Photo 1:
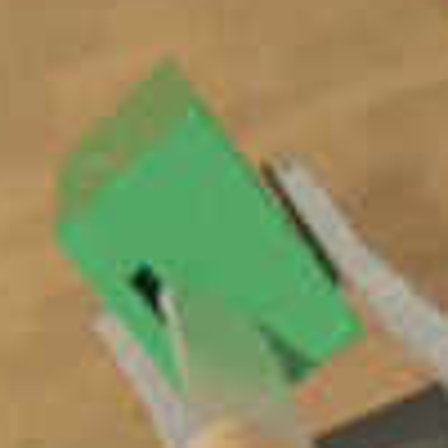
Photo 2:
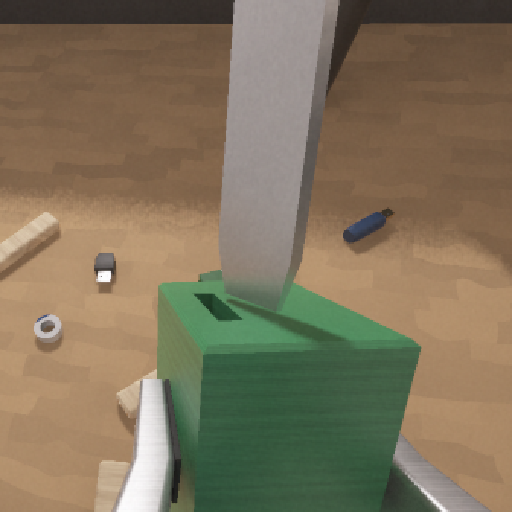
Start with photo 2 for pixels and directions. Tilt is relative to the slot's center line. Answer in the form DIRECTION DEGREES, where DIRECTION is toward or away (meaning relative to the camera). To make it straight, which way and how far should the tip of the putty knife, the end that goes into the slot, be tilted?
toward 2.8

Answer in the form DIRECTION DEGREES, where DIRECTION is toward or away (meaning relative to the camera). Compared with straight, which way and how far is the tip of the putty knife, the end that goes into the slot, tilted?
away 2.8

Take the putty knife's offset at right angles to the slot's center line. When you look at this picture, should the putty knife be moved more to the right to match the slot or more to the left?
left

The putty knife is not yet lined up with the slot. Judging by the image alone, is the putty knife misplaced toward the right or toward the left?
Toward the right
